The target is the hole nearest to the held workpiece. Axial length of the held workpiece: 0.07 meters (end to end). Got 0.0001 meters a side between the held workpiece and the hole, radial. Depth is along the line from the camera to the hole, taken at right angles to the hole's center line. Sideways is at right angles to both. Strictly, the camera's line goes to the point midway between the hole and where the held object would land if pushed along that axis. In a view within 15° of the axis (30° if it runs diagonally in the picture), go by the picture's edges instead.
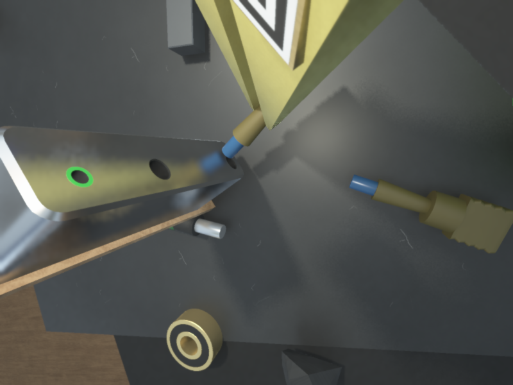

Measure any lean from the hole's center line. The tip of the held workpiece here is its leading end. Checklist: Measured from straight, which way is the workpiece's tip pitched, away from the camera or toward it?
The tip is pitched 8° away from the camera.

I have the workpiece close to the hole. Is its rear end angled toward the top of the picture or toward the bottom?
Top

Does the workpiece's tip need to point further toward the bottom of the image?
No

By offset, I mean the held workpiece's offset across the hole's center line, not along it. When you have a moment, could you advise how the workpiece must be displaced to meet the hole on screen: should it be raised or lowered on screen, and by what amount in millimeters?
Lowered, 5.5 mm

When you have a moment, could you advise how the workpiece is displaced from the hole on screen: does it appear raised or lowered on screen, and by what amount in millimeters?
Raised, 5.5 mm
